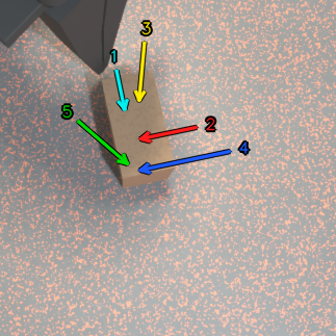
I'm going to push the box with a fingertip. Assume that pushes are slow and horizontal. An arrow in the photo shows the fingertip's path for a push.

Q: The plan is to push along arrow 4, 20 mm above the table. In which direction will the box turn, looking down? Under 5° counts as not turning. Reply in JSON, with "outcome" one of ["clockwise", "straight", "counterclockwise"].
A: {"outcome": "clockwise"}
